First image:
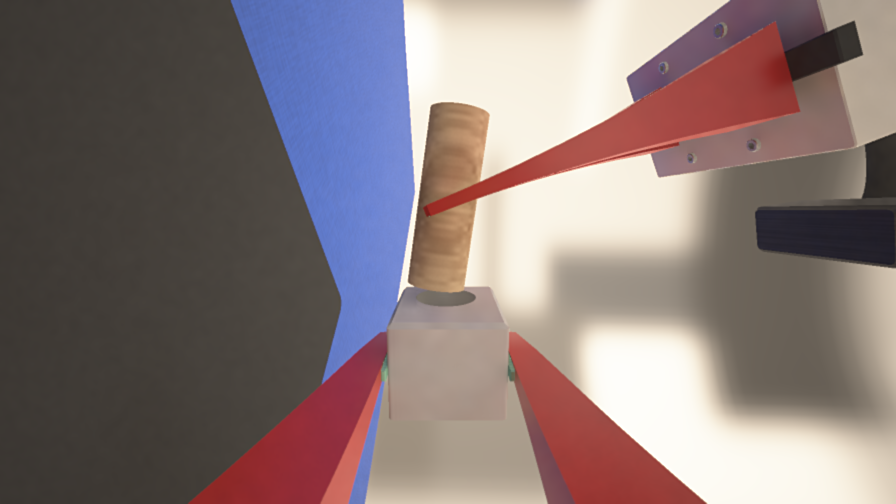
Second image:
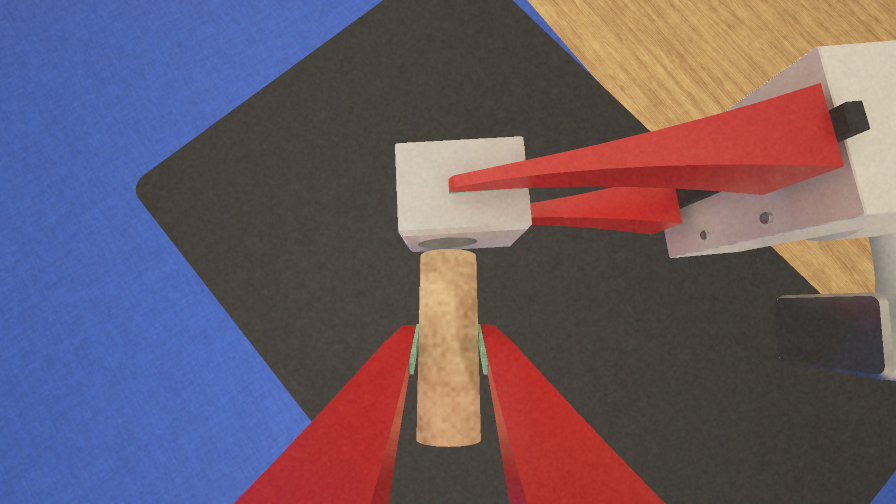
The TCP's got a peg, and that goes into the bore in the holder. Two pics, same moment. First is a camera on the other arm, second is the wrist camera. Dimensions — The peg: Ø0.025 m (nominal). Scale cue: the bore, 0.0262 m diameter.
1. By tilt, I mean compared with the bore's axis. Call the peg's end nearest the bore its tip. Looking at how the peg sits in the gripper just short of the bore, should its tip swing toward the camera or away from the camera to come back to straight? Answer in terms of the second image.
Its tip should swing 8° toward the camera.

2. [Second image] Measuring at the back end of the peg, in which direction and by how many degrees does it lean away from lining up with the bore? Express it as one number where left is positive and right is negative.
+3°

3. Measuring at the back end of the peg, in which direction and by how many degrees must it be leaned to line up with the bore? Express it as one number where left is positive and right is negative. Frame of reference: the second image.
-3°

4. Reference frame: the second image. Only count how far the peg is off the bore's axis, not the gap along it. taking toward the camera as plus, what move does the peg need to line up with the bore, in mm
+4.4 mm

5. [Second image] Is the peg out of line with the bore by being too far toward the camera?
No
